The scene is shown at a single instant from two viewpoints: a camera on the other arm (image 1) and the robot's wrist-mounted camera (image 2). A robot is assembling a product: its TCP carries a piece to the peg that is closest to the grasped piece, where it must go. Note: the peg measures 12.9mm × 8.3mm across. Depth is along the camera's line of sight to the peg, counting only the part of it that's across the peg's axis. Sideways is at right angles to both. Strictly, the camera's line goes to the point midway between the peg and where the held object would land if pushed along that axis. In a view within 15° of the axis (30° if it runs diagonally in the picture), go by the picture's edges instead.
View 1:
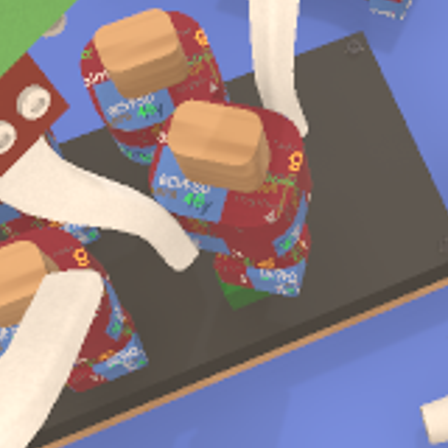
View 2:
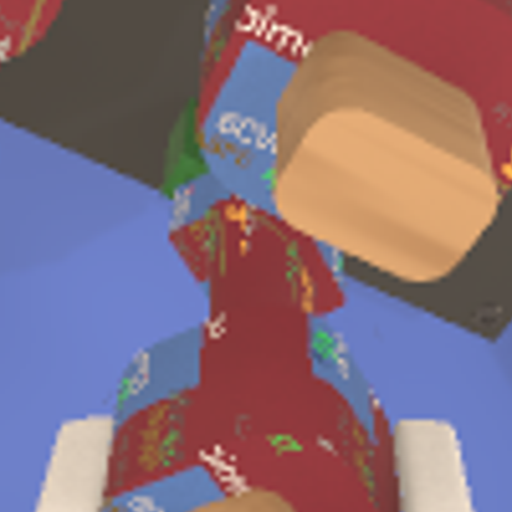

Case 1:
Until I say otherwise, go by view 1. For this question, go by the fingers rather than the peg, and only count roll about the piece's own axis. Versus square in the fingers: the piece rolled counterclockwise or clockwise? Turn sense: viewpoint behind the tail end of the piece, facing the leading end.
Counterclockwise
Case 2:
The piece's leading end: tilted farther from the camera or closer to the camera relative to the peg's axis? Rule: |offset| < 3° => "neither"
neither
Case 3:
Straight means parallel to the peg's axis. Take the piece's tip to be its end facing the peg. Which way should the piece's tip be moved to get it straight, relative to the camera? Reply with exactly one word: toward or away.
away
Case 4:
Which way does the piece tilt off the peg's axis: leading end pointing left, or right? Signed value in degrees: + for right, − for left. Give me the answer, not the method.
0
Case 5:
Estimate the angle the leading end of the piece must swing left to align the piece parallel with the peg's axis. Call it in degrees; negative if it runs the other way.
0
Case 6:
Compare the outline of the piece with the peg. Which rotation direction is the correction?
Counterclockwise
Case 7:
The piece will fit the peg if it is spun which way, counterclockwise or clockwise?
counterclockwise
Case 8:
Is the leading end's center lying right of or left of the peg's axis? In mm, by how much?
9.2 mm right
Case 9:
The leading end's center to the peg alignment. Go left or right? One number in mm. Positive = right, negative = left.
-9.2
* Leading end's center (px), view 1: (266, 260)
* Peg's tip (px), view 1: (238, 273)
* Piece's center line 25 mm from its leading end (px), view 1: (254, 231)
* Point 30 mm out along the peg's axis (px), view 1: (223, 242)
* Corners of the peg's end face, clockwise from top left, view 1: (222, 272), (250, 261), (255, 274), (227, 285)
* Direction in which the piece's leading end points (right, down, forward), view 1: [-0.02, 0.28, 0.96]
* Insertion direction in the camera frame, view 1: [-0.05, 0.25, 0.97]
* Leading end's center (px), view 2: (260, 224)
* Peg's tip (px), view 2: (208, 198)
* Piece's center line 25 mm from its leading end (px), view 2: (259, 316)
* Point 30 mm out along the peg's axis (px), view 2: (197, 317)
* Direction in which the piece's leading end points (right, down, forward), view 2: [-0.03, -0.69, 0.72]
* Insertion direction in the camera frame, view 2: [-0.02, -0.72, 0.70]
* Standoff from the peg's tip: 0.7 mm
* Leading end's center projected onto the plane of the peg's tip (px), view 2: (260, 221)
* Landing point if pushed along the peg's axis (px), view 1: (267, 261)
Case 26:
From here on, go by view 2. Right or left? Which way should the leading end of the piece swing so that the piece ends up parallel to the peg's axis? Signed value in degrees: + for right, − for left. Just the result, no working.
1
